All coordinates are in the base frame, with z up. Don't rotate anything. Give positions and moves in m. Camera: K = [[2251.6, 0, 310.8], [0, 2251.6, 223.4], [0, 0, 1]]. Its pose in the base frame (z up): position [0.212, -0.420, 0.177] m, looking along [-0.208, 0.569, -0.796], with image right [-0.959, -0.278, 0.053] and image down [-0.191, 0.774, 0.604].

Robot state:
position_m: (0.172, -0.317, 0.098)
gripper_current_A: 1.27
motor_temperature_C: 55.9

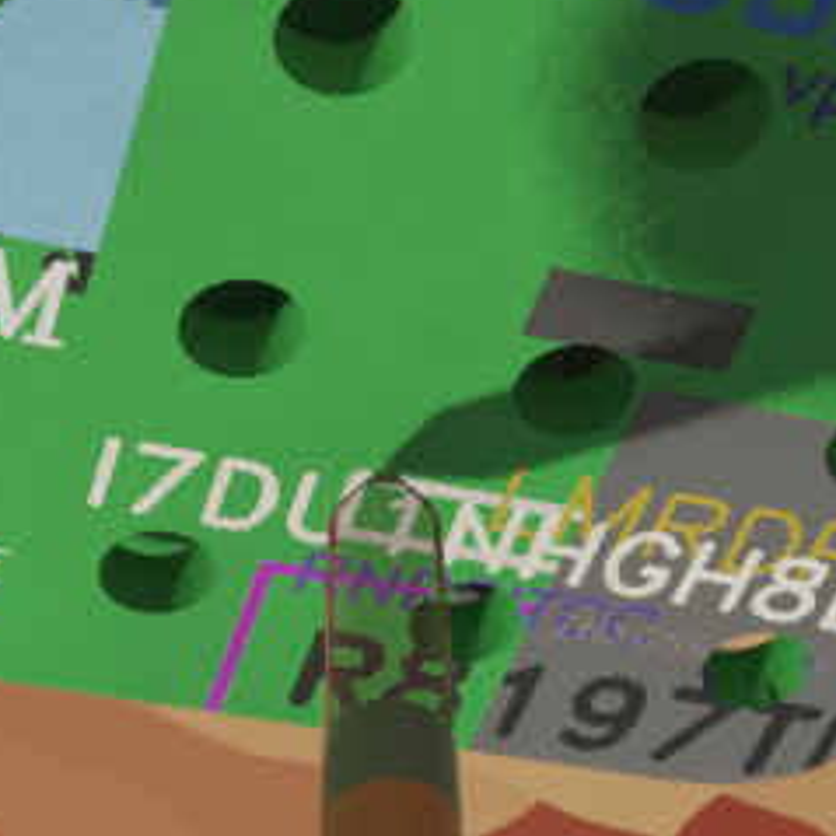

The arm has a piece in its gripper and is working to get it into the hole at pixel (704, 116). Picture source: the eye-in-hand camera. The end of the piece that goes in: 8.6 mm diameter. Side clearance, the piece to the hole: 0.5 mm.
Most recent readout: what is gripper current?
1.27 A
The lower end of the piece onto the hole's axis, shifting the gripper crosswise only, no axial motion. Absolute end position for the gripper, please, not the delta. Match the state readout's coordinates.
(0.160, -0.354, 0.098)
